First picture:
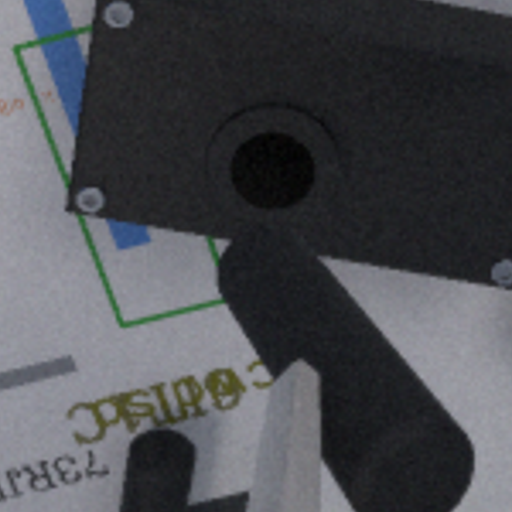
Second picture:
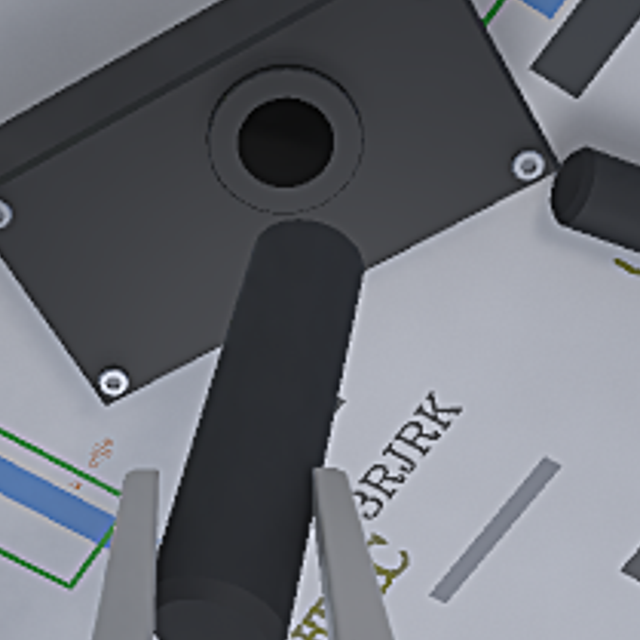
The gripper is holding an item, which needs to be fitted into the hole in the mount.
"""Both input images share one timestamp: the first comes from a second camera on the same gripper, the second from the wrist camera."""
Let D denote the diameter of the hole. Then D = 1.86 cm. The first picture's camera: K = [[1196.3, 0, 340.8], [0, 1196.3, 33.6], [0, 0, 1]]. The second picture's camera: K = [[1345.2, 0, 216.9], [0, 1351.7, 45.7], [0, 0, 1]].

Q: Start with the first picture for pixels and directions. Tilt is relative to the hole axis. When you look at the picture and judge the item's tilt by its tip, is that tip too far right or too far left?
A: The tip is too far left.
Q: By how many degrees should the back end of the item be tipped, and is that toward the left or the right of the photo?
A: 21°, toward the left.
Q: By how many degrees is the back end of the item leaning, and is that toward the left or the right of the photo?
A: 21°, toward the right.
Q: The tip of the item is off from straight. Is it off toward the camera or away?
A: away
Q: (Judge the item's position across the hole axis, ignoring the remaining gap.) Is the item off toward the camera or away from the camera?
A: toward the camera
